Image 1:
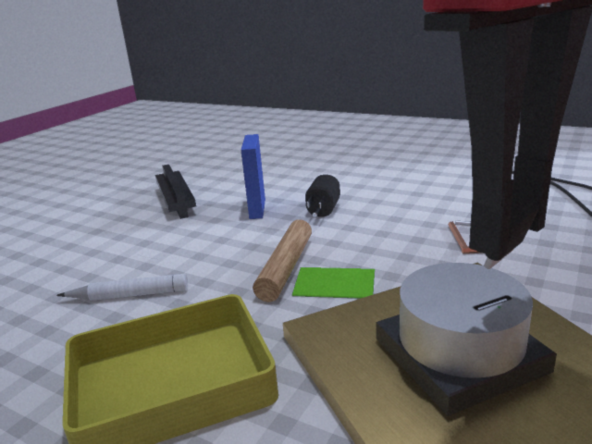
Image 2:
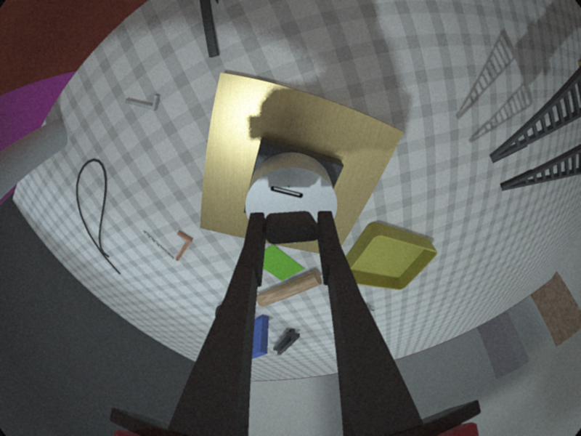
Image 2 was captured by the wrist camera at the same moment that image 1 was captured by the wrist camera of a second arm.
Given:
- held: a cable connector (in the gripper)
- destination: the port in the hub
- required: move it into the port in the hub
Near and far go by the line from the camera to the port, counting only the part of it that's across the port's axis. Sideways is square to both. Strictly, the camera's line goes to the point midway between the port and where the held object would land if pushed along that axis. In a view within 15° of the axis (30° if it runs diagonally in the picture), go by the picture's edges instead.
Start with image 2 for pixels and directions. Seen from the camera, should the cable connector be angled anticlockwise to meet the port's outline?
No

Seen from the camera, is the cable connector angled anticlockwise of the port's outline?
Yes

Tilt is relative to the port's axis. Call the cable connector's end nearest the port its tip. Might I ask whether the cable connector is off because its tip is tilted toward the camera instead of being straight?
No

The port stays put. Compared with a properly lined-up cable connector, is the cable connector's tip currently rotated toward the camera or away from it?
The tip is rotated 19° away from the camera.

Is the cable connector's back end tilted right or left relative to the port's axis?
right

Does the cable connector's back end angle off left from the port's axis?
no

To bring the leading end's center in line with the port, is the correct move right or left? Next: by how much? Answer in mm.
0.2 mm left
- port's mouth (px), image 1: (492,302)
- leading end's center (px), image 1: (498,257)
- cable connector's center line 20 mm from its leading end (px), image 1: (511,231)
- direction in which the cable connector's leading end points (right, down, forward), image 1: [-0.06, 0.73, 0.68]
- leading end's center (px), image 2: (287,214)
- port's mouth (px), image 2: (286,192)
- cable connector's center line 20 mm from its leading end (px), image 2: (290,225)
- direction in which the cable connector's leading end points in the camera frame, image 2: [-0.11, -0.32, 0.94]
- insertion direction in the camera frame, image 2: [-0.02, -0.61, 0.79]
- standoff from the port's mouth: 30.0 mm
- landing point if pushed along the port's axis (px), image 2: (287,191)
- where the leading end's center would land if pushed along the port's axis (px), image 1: (493,303)
